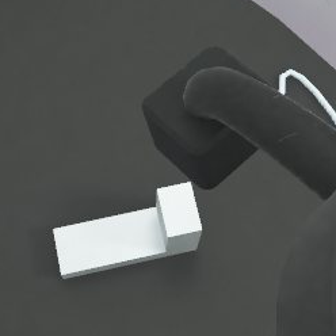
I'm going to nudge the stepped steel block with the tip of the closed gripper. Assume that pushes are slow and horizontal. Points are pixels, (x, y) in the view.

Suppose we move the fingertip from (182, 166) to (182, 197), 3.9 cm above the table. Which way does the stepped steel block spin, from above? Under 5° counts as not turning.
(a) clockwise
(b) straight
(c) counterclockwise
a
